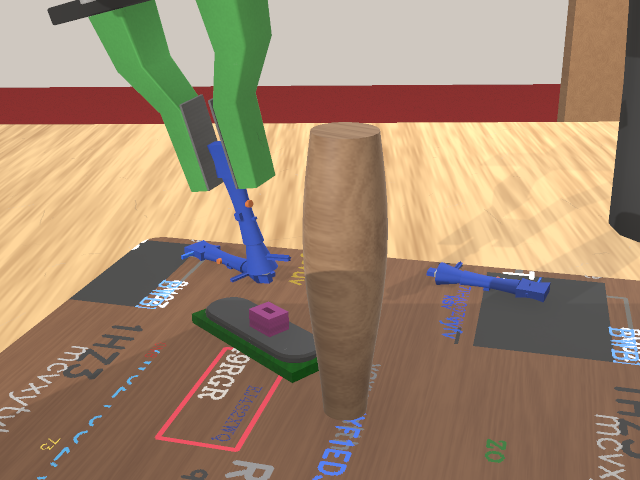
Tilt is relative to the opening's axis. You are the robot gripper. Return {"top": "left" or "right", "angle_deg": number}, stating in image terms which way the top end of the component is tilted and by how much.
{"top": "left", "angle_deg": 14.4}

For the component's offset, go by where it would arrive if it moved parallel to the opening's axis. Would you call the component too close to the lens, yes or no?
Yes
